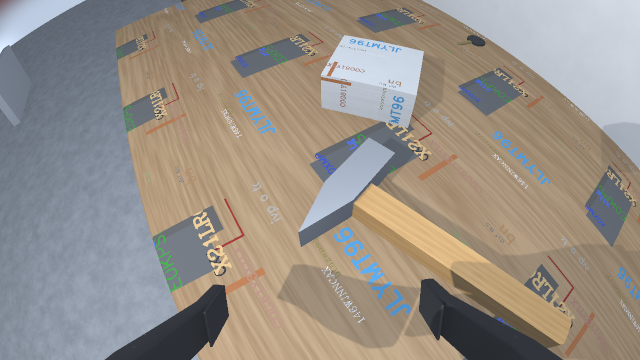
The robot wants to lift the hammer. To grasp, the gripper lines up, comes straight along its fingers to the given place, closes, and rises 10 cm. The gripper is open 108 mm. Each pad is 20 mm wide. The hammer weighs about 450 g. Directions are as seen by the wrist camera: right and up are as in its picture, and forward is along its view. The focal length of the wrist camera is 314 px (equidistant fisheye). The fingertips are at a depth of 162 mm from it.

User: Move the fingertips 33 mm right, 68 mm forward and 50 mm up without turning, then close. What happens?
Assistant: It slips out of the fingers as they lift.
